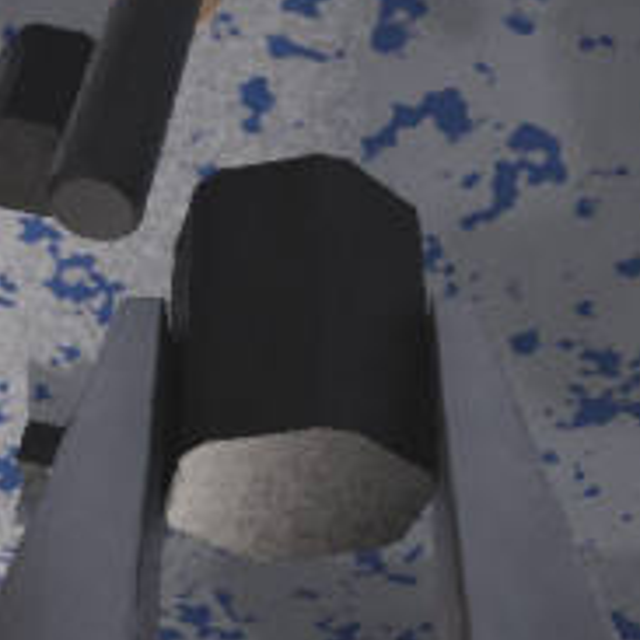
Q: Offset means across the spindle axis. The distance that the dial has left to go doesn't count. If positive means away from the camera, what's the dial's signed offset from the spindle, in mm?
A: -10.1 mm

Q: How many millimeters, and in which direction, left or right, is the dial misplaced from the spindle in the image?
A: 16.6 mm, right

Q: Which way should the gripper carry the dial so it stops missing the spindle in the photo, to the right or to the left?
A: It should carry it to the left.

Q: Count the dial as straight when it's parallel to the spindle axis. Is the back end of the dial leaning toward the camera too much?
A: No

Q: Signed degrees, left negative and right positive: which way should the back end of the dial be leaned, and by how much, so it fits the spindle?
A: -8°

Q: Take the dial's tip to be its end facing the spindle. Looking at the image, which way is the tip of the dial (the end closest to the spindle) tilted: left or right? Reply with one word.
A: left

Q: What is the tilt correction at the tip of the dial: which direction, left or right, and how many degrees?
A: Right, 8°
